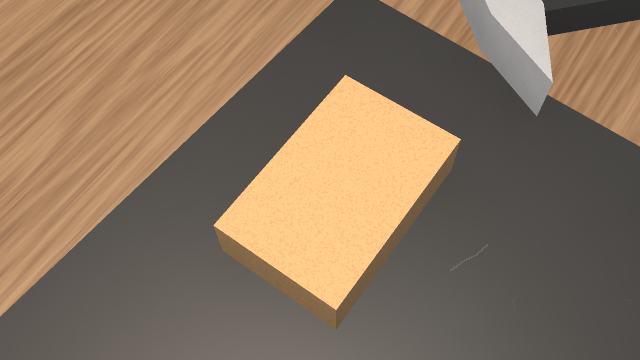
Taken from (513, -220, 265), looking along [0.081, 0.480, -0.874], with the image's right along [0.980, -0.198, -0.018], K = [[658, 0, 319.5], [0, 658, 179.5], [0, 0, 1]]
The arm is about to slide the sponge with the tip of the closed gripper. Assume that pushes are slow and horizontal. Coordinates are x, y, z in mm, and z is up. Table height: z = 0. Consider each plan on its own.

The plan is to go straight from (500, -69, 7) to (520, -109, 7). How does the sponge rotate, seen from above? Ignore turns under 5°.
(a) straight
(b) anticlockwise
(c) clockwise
b

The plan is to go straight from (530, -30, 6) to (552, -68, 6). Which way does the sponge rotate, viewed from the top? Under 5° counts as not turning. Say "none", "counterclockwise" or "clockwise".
clockwise

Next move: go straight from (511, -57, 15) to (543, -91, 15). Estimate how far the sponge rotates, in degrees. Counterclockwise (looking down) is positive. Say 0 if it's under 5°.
0

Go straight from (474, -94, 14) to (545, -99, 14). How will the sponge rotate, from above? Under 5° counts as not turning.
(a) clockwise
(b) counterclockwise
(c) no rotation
b

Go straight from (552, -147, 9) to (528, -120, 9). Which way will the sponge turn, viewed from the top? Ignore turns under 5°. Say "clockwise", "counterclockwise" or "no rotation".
clockwise

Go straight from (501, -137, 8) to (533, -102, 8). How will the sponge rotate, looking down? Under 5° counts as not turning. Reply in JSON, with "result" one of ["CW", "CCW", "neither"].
{"result": "neither"}

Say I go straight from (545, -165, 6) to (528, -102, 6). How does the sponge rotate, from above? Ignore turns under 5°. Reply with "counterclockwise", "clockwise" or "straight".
clockwise

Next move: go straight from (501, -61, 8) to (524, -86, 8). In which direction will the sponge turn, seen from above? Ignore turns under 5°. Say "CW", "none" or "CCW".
CCW

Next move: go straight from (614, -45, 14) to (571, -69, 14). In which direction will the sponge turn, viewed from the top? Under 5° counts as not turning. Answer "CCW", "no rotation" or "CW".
no rotation
